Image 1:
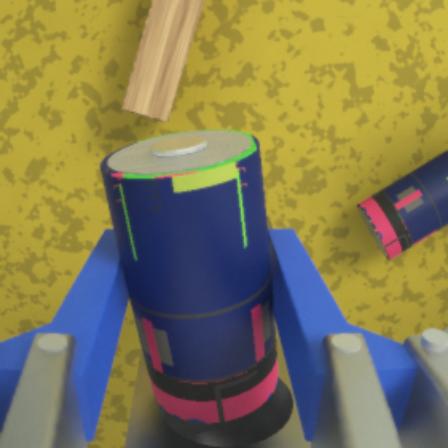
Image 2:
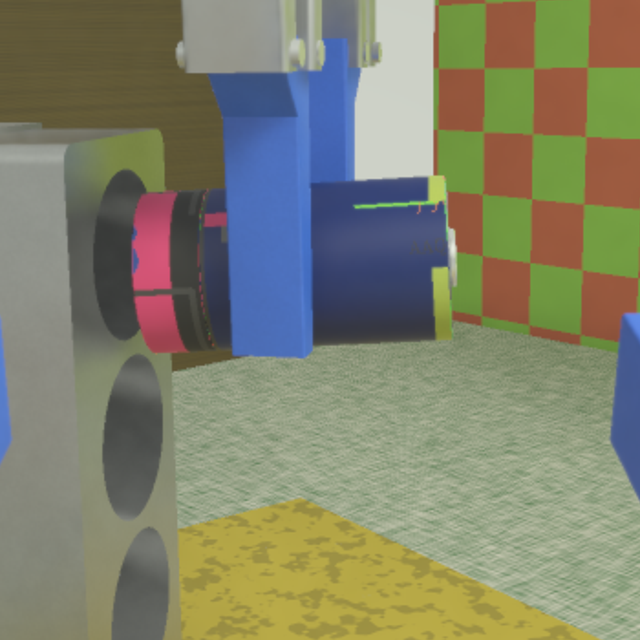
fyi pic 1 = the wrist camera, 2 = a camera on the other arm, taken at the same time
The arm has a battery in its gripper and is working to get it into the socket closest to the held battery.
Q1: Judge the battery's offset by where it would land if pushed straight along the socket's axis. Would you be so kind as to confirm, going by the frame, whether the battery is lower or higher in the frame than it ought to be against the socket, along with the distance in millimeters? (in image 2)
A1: Lower, 4 mm
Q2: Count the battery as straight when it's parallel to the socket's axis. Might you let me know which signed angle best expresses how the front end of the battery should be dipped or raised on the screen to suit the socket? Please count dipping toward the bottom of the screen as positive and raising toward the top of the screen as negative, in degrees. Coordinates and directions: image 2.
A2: -4.3°
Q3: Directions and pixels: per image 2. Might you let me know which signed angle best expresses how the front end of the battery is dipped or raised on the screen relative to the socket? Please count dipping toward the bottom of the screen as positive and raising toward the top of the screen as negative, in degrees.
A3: +4.3°
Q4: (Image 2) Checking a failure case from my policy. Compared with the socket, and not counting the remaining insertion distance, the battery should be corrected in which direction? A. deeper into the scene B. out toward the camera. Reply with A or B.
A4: B
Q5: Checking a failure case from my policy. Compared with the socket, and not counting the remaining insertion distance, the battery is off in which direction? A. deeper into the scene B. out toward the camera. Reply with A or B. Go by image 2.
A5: A
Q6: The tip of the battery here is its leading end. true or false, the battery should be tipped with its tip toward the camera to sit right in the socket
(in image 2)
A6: false
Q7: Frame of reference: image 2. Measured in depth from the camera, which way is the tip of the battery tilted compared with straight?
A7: Toward the camera
